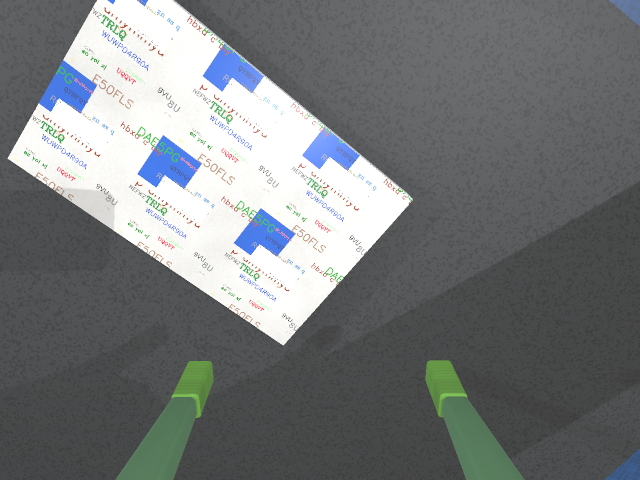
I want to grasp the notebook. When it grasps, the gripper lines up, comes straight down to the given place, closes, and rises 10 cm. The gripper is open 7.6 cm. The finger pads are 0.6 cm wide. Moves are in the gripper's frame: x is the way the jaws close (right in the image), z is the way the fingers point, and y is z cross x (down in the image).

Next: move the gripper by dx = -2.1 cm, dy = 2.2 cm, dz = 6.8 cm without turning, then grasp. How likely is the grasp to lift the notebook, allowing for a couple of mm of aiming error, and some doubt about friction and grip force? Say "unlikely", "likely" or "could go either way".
unlikely
